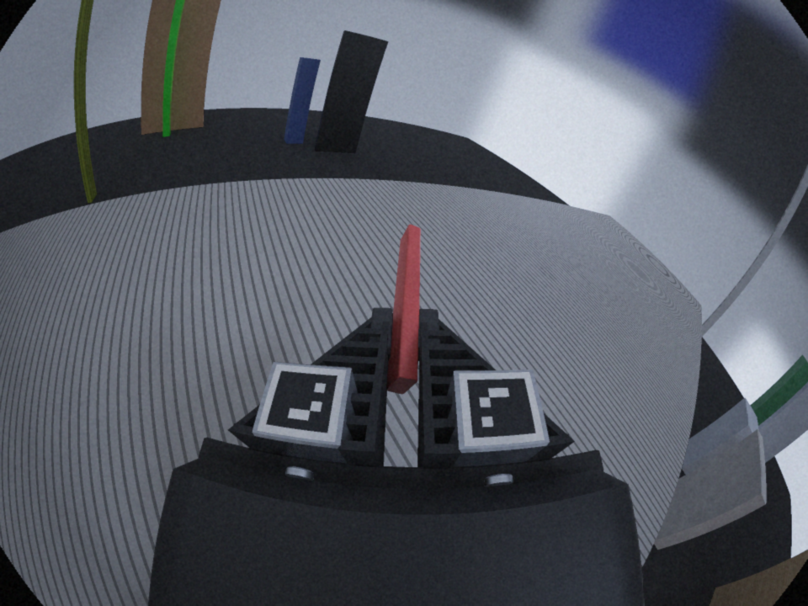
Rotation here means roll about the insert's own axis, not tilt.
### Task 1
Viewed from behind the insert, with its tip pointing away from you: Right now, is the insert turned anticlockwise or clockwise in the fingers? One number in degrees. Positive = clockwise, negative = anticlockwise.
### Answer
23
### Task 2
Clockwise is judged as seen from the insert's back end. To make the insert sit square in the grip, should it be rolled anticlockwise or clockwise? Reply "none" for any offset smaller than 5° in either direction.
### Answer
Anticlockwise
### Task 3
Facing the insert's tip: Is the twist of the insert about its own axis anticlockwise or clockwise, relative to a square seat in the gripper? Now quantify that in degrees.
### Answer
Anticlockwise, 23°
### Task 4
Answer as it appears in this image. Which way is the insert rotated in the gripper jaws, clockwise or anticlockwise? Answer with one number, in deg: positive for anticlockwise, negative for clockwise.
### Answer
-23
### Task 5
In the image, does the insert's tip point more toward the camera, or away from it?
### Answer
Away
